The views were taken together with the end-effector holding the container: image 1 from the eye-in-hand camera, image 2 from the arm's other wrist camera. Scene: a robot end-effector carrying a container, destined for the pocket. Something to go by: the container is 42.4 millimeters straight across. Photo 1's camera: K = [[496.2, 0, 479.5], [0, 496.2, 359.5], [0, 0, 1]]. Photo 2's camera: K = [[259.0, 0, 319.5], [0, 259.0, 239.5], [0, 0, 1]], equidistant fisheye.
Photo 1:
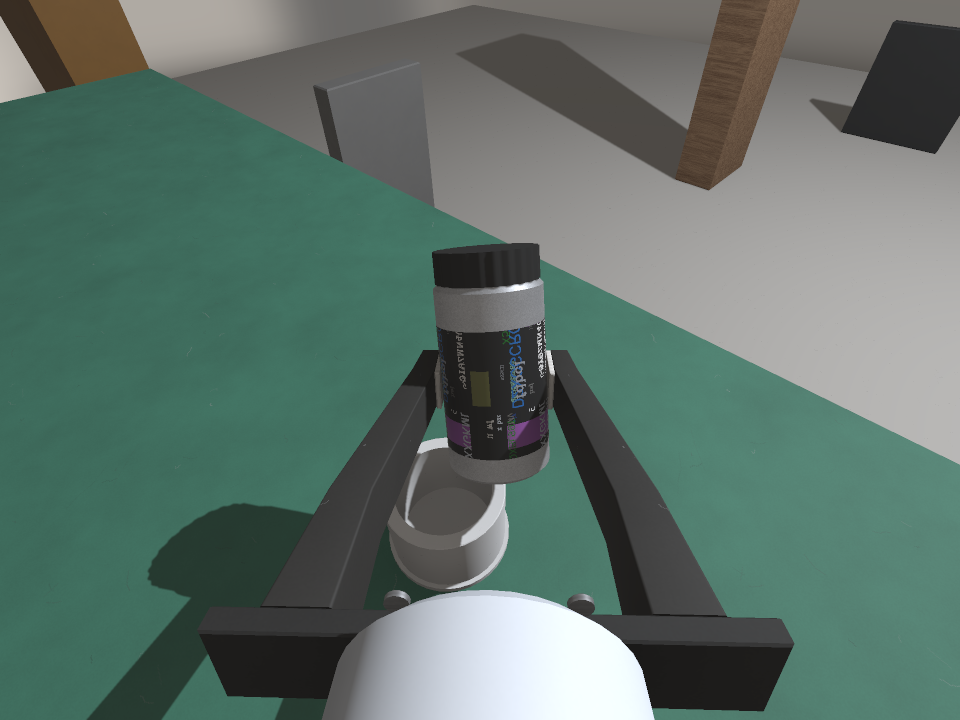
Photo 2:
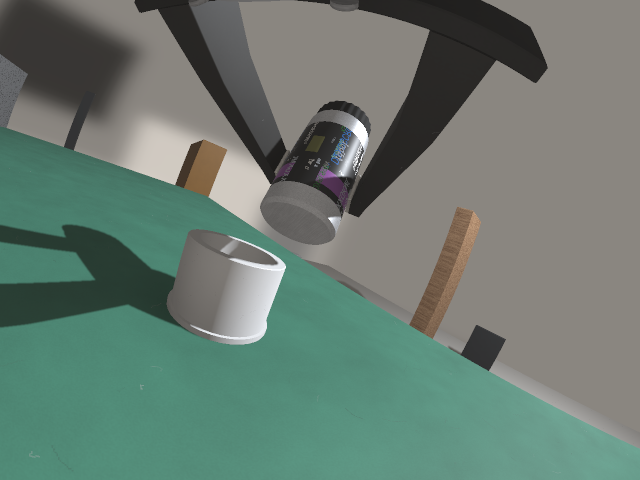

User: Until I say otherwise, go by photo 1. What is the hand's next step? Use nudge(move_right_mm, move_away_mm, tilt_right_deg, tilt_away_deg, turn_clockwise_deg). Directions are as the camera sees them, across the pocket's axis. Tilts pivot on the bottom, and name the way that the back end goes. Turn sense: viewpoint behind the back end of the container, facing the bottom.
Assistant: nudge(-25.9, 2.8, 0, -29, 0)
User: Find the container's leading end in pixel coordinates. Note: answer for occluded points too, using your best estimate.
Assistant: [499, 460]
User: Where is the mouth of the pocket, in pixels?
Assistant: [443, 488]
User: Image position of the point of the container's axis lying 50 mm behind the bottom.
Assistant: [492, 347]
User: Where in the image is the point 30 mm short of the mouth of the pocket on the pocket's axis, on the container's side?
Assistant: [437, 451]
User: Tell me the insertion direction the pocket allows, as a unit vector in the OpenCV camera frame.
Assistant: [0.03, 0.70, 0.71]
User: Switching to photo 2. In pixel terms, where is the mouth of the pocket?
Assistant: [237, 247]
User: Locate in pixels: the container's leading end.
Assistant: [295, 225]
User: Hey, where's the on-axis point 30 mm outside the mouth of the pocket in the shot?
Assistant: [256, 196]
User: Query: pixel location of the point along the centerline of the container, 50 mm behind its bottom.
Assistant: [326, 159]
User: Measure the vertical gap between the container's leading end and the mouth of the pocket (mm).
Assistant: 23.3 mm
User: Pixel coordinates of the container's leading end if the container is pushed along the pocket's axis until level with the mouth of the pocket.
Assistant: [279, 266]
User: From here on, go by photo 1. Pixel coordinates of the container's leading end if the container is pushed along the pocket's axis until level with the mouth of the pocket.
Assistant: [499, 489]
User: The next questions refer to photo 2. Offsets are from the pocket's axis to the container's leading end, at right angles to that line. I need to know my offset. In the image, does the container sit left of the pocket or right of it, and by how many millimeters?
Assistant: Right of it, 24.8 mm
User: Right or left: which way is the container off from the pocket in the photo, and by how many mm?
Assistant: Right, 24.8 mm
